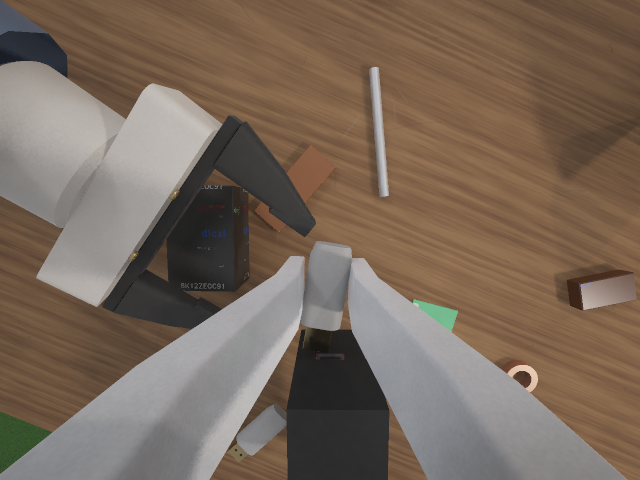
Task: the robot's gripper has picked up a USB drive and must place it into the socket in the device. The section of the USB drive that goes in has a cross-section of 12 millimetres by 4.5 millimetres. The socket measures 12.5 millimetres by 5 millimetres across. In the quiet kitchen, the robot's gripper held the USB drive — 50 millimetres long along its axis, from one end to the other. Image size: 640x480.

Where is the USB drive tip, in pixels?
(315, 348)

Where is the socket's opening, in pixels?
(330, 356)

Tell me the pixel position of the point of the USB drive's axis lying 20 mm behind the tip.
(322, 308)

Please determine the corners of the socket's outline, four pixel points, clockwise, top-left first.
(316, 354), (343, 354), (344, 359), (316, 359)

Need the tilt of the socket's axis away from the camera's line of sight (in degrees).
62.2

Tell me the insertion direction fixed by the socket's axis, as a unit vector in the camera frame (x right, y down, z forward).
[0.00, 0.99, 0.11]

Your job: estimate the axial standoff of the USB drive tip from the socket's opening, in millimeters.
3.4

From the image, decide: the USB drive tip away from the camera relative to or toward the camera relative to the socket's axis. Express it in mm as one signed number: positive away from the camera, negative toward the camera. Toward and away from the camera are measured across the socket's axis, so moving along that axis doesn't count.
1.0

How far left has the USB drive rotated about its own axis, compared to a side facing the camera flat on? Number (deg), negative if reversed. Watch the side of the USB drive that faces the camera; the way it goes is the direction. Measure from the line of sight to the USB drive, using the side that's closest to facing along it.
-2.3

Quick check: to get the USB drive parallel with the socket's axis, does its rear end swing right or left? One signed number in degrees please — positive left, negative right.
9.6

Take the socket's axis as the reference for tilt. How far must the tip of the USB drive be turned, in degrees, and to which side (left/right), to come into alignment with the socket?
9.6 degrees, right

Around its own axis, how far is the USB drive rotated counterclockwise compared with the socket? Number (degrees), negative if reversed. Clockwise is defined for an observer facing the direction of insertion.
-0.9

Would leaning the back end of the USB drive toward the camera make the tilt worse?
Yes

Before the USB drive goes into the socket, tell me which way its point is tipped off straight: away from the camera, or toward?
Away
